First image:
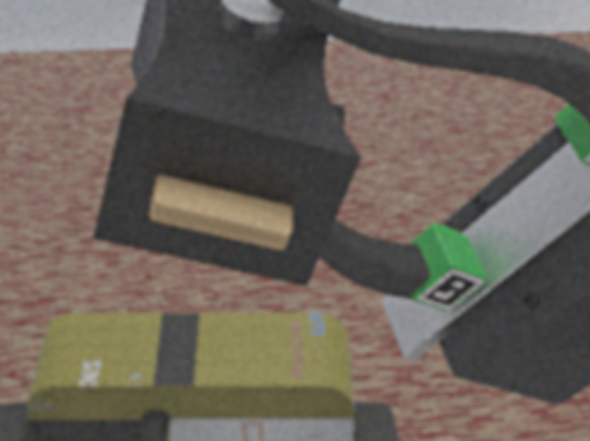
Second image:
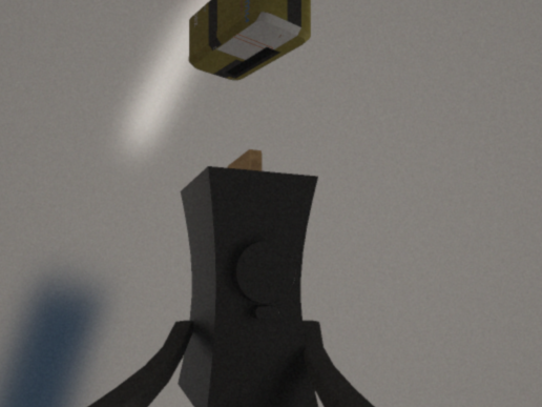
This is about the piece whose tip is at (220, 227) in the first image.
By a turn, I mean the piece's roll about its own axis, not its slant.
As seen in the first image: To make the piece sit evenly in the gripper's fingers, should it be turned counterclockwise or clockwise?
clockwise
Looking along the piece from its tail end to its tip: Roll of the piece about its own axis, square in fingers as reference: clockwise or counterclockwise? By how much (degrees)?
22.3° clockwise
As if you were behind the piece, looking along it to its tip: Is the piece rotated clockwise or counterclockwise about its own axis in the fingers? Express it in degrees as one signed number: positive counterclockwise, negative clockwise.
-22.3
